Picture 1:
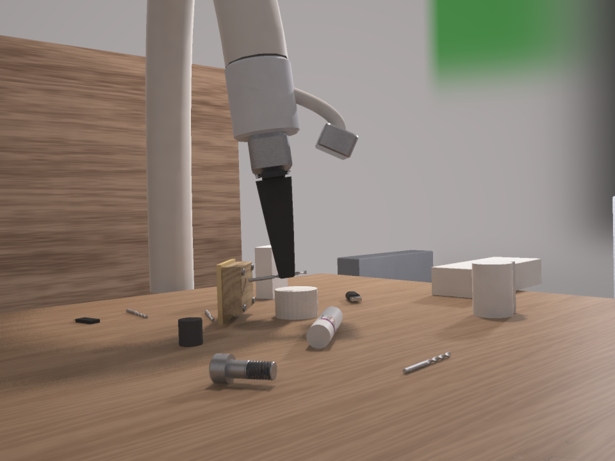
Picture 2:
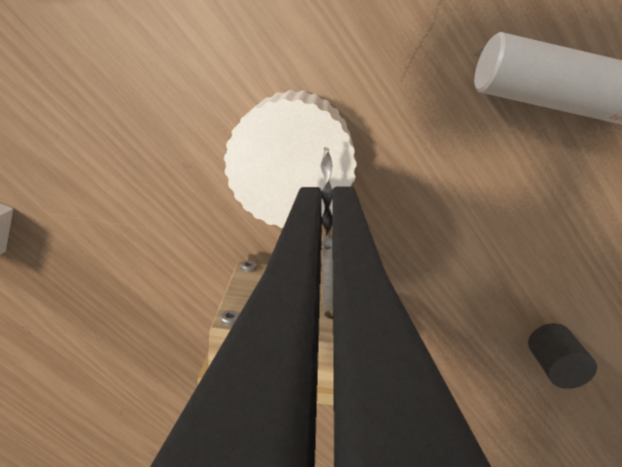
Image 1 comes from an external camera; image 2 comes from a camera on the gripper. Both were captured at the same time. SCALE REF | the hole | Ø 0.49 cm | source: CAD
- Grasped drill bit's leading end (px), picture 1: x=248, y=280
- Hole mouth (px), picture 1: x=245, y=280
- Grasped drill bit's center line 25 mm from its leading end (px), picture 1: x=273, y=276
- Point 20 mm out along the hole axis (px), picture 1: x=265, y=280
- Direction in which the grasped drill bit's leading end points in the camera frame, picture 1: [-0.99, 0.14, -0.06]
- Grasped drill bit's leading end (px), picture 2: x=328, y=308
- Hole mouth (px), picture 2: x=330, y=314
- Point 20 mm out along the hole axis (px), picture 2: x=339, y=266
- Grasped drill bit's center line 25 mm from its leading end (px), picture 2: x=327, y=249
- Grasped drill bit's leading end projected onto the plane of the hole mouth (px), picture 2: x=326, y=314
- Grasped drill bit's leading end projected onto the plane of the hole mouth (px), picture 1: x=245, y=280

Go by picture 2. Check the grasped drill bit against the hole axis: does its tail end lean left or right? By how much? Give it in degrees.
Left, 8°

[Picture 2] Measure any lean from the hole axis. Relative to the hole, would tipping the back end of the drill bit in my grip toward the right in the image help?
Yes

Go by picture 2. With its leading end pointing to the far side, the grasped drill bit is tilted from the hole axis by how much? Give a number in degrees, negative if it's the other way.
+7

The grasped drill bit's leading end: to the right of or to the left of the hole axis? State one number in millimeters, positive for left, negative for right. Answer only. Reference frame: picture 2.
+1.4

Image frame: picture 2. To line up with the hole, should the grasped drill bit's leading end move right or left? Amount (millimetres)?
Right, 1.4 mm
